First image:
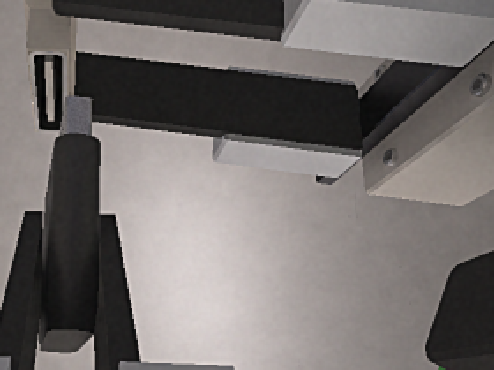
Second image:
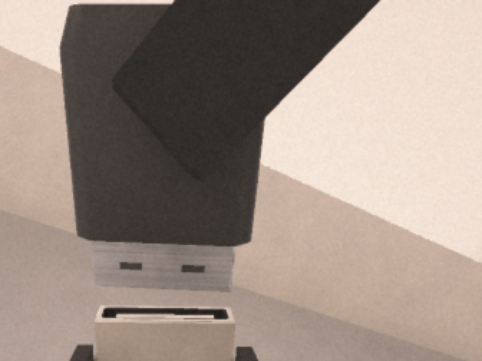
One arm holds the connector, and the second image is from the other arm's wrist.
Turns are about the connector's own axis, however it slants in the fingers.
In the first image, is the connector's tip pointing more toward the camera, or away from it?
away

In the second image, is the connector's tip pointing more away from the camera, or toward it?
away

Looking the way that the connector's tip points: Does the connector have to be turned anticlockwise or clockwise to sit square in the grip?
anticlockwise

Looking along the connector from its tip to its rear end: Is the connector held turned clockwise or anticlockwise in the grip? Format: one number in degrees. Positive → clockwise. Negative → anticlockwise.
-5
